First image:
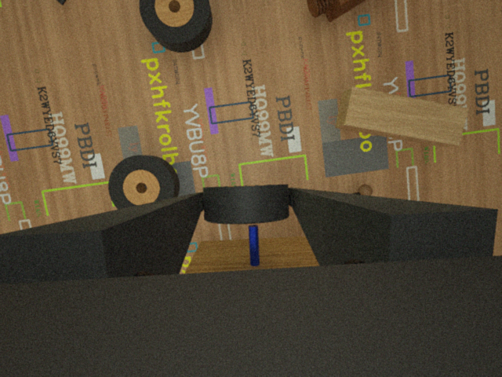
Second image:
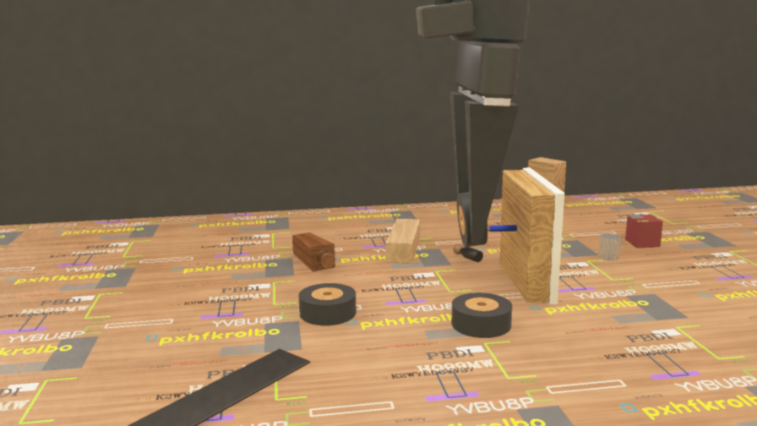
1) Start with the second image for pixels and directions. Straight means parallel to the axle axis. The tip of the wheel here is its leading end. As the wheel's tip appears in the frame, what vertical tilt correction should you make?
Tip tilted down
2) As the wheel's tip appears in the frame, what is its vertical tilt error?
Tip tilted up
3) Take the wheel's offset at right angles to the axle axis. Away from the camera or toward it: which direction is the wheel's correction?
Away from the camera.
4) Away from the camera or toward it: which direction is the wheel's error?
Toward the camera.
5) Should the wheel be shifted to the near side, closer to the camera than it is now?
No
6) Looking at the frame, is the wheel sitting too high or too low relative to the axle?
Too high
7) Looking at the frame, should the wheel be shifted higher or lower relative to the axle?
Lower
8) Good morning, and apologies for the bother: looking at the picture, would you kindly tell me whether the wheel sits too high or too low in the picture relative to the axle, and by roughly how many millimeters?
Too high, by 9.8 mm
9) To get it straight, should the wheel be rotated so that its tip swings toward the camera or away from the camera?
Away from the camera
